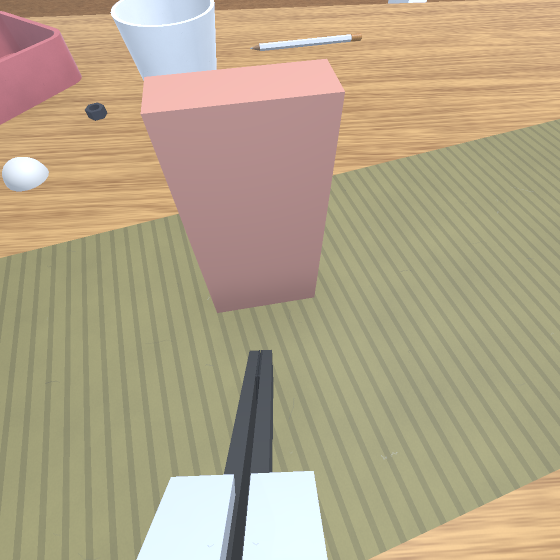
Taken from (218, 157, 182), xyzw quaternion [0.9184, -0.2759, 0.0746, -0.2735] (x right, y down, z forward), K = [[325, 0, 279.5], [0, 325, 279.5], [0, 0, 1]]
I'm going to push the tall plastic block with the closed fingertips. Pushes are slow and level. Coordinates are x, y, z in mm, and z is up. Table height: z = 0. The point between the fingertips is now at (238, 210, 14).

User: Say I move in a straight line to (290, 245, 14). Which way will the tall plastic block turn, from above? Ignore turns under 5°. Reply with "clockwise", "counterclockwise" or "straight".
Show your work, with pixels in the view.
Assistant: The push goes from (261, 366) to (304, 274).
In the view, it goes mostly up.
The center of mass is at (256, 222). Projected to the push's height, it's at (262, 278).
The push's line passes right of the center of mass.
Pushing up, right of the center of mass, turns it counterclockwise.
Answer: counterclockwise
